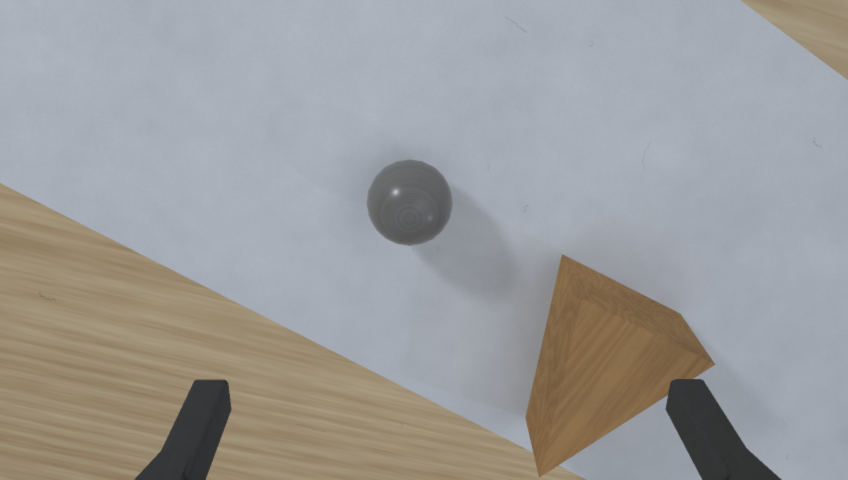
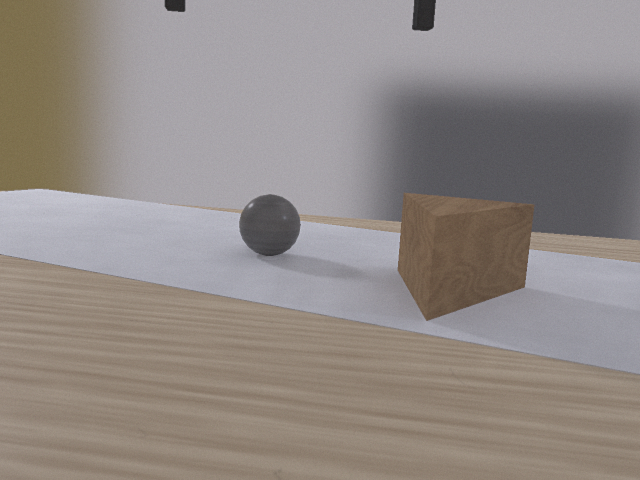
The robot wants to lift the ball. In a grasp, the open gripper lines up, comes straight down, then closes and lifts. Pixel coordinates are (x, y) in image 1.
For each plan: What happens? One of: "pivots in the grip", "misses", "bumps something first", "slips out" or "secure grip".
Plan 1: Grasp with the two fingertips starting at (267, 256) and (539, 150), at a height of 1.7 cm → secure grip
